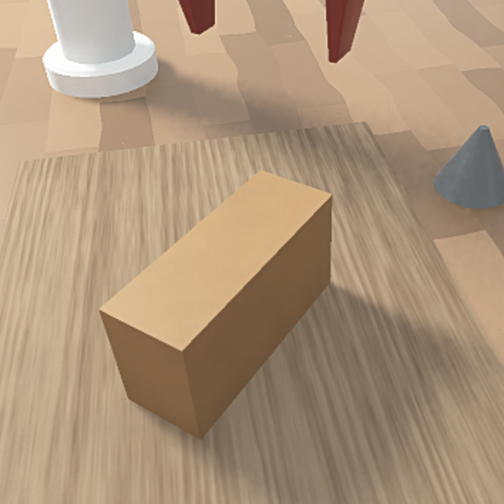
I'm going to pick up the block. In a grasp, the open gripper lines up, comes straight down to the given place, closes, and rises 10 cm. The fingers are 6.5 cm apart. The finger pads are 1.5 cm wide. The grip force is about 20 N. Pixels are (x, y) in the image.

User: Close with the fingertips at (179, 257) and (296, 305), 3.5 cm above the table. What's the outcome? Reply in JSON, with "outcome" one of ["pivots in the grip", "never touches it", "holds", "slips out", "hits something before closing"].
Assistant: {"outcome": "holds"}
